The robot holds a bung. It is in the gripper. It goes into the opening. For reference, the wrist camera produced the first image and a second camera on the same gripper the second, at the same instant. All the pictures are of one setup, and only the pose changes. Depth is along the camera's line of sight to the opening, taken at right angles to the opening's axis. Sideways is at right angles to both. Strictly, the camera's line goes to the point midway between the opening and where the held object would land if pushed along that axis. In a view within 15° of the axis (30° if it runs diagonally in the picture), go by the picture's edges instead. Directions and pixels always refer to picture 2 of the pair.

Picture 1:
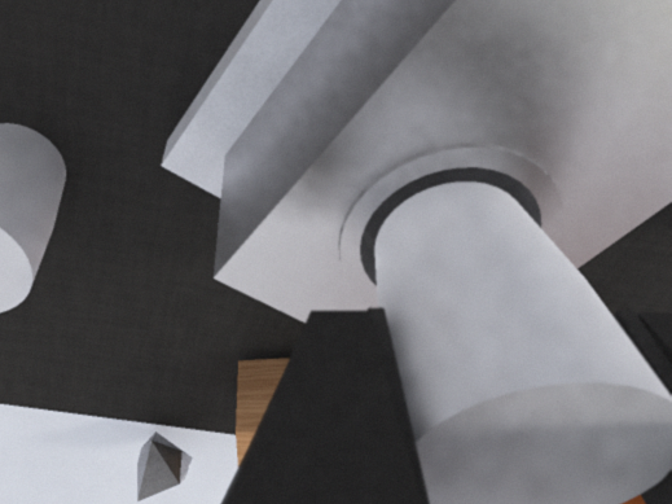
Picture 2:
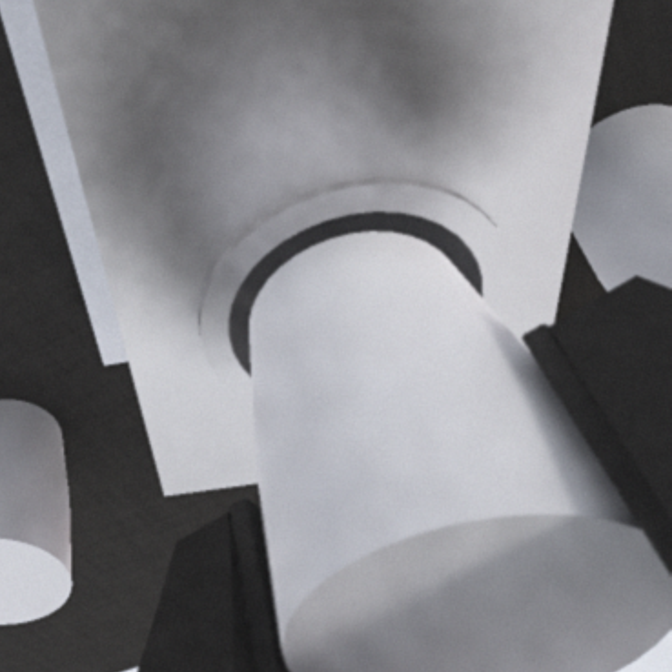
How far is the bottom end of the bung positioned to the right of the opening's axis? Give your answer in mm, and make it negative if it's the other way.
0
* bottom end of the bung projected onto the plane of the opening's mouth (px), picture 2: [353, 317]

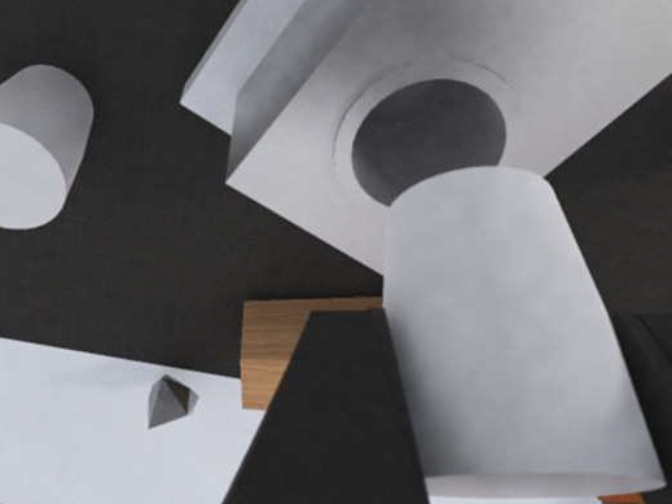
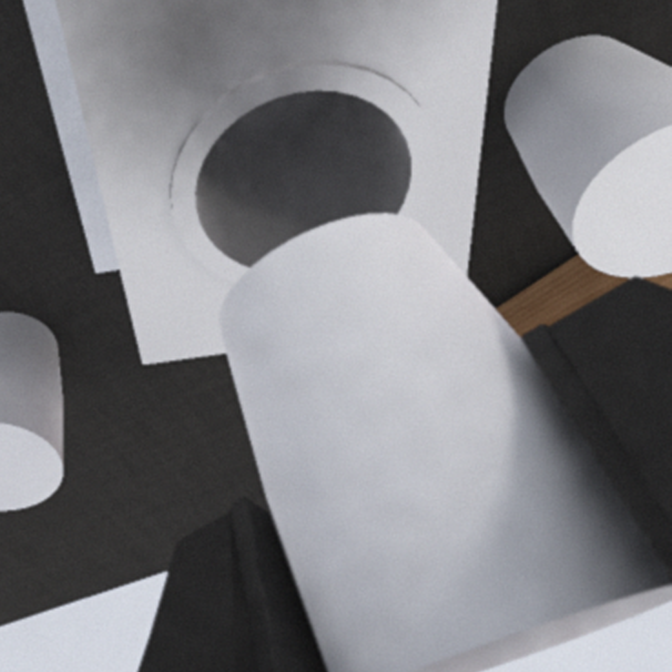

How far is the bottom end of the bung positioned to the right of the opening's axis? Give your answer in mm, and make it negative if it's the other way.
-1
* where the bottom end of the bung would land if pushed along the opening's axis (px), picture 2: [284, 171]

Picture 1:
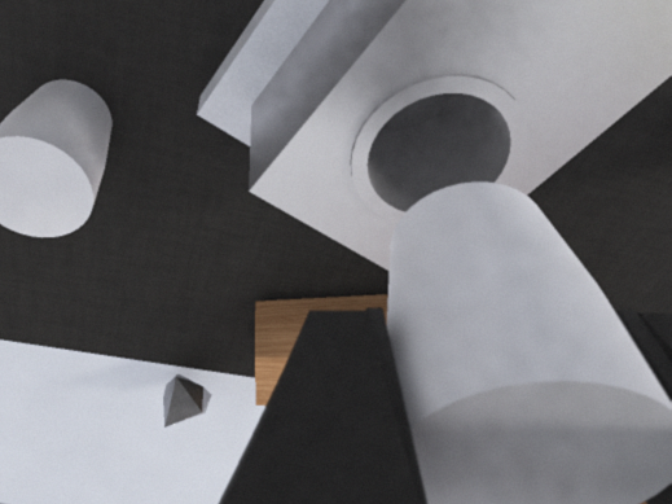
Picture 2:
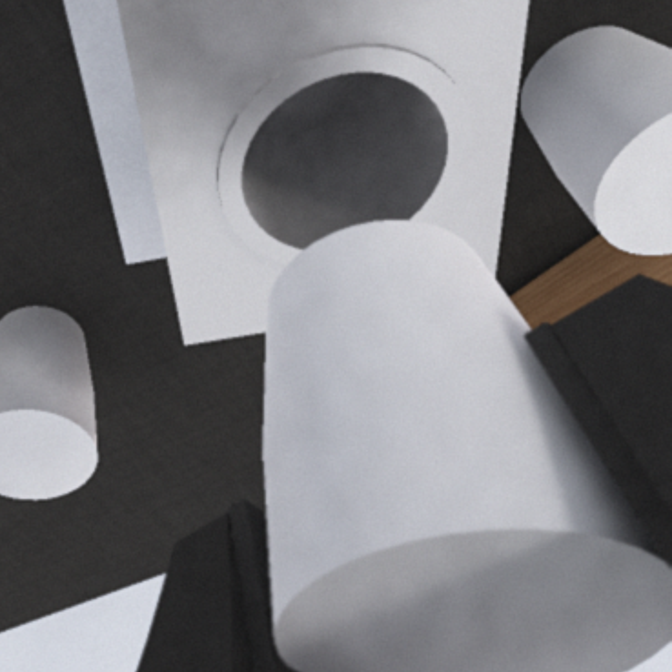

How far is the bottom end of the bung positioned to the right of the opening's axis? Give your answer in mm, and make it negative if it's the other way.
-3
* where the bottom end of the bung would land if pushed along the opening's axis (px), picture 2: [317, 174]

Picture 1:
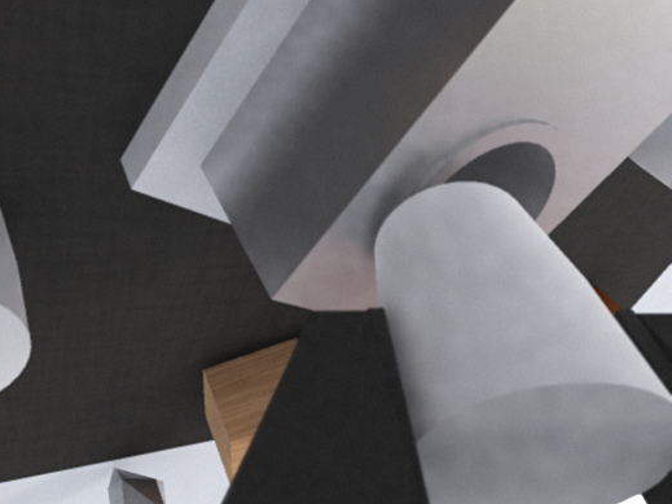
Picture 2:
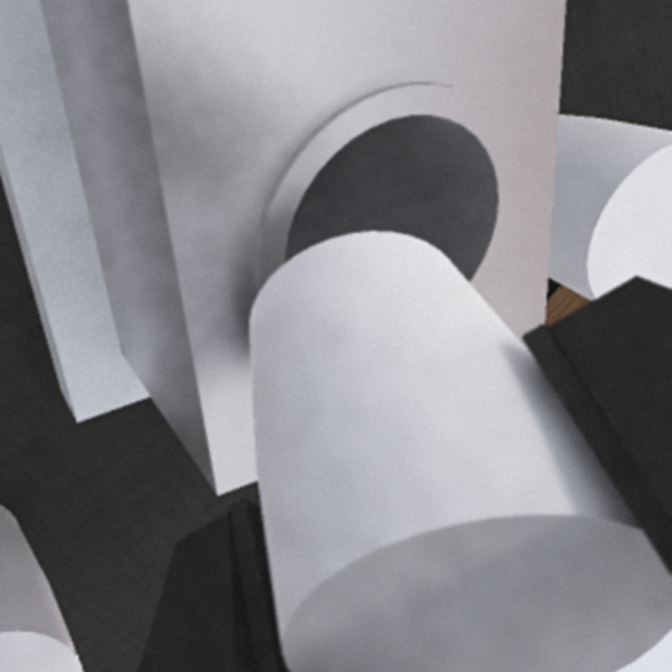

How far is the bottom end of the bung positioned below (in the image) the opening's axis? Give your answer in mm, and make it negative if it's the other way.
10
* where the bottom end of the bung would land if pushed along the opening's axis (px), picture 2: [332, 302]

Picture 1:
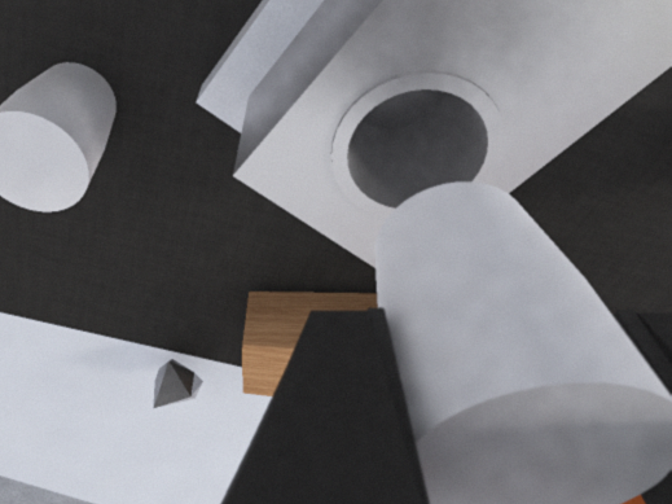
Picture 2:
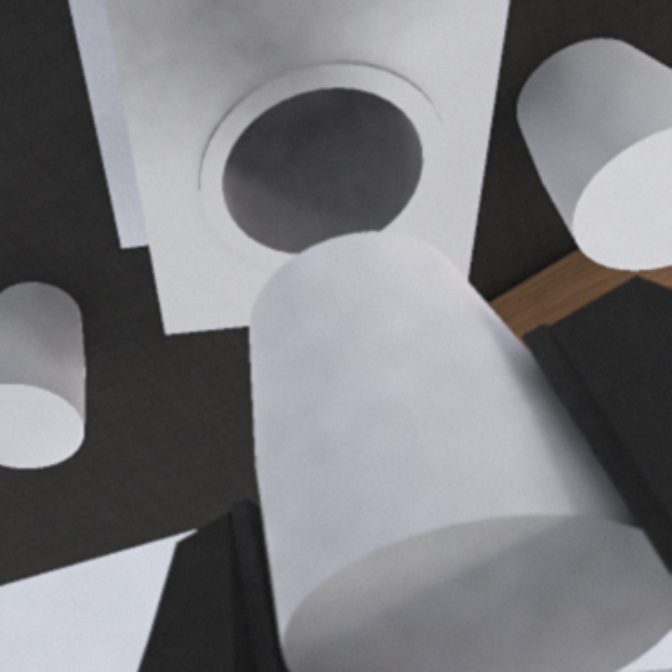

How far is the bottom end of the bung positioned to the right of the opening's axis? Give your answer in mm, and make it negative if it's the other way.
-1
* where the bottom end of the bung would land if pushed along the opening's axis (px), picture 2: [310, 166]

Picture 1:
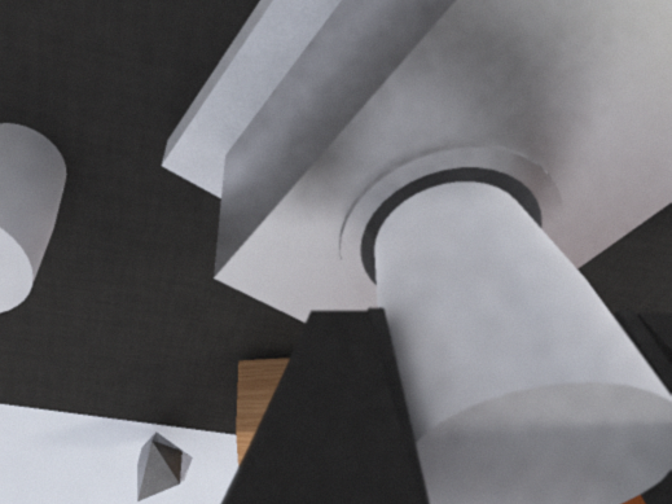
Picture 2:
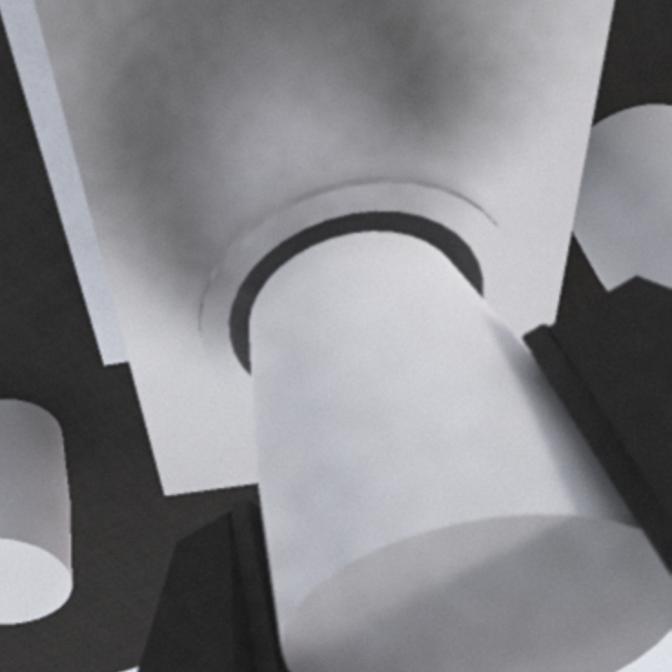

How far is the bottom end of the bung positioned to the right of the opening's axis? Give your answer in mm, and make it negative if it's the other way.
0
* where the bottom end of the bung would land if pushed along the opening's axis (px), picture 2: [353, 317]
